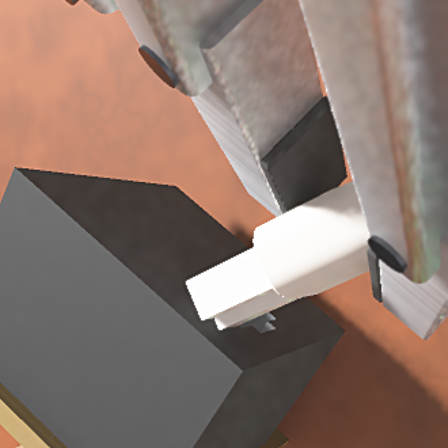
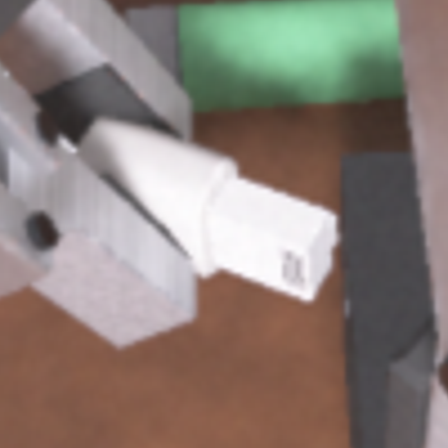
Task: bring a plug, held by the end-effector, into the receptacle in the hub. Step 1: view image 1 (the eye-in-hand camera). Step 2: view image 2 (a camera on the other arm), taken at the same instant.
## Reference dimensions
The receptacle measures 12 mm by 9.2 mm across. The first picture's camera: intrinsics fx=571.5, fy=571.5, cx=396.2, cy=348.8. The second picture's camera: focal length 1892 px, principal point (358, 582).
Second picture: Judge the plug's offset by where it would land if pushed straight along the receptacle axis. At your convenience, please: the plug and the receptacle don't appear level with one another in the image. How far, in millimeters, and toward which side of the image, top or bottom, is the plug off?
Toward the top, 5.5 mm
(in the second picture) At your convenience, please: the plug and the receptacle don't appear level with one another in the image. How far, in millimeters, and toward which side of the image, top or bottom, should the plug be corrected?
Toward the bottom, 5.5 mm
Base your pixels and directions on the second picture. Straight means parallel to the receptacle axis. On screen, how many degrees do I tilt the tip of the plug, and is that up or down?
22°, up
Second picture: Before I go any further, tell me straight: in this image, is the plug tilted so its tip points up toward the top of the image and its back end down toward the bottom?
No
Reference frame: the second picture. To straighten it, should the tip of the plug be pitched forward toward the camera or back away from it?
The tip should be pitched back away from the camera.
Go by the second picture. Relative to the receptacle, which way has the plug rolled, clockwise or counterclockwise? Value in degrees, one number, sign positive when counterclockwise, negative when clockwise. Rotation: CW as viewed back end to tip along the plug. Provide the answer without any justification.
0
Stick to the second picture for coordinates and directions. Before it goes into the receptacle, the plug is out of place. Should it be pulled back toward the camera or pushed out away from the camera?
Pushed out
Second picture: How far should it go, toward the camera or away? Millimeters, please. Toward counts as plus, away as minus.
-9.7 mm
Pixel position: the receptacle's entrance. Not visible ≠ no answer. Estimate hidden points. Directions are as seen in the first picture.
(246, 311)
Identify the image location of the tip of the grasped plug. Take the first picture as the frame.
(214, 298)
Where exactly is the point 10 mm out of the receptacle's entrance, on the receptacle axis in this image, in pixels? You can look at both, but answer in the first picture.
(272, 269)
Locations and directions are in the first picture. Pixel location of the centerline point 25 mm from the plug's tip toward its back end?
(340, 238)
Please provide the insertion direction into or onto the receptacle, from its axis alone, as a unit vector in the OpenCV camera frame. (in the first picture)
[-0.57, 0.74, 0.34]
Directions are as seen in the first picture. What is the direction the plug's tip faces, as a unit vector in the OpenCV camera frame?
[-0.88, 0.34, 0.34]
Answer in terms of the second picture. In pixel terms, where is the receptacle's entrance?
(346, 296)
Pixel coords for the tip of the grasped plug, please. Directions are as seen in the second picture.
(319, 257)
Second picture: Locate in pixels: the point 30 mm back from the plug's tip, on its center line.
(124, 183)
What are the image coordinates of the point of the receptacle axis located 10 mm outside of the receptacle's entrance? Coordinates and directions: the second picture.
(274, 299)
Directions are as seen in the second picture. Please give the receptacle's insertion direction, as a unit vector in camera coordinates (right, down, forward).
[1.00, -0.06, 0.03]
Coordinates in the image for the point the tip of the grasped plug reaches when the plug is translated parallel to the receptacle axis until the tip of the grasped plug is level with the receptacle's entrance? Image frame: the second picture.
(346, 255)
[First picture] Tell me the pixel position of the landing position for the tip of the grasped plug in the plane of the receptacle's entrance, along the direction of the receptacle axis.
(204, 315)
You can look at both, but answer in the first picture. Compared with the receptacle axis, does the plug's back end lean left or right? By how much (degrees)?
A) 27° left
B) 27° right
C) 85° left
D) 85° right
B
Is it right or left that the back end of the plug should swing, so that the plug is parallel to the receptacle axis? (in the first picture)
left
